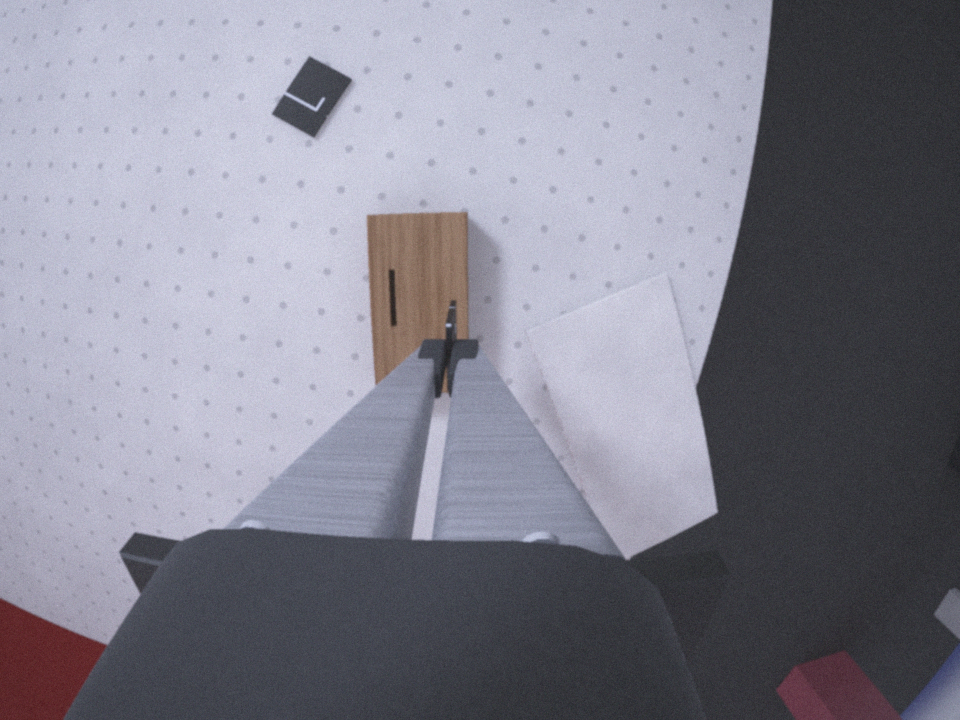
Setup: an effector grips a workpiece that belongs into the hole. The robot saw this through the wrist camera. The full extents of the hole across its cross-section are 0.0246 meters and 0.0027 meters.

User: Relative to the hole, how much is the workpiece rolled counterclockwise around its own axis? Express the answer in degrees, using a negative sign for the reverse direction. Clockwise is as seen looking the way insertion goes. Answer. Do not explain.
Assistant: 0
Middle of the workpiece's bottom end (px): (454, 329)

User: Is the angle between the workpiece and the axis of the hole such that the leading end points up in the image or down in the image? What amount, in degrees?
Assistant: Up, 4°

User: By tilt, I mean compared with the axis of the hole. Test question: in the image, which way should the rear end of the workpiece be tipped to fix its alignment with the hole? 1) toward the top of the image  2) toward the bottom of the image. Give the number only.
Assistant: 1

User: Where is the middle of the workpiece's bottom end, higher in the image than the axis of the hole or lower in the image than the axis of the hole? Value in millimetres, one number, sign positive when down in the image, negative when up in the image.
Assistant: +10

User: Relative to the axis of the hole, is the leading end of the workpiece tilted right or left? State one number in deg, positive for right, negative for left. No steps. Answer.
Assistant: +7

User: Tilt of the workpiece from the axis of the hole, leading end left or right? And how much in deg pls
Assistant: Right, 7°
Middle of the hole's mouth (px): (392, 298)
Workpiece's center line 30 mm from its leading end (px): (449, 356)
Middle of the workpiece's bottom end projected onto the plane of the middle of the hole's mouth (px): (451, 318)
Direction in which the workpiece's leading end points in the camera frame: [0.00, -0.36, 0.93]
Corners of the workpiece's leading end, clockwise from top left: (450, 299), (456, 299), (457, 358), (452, 358)
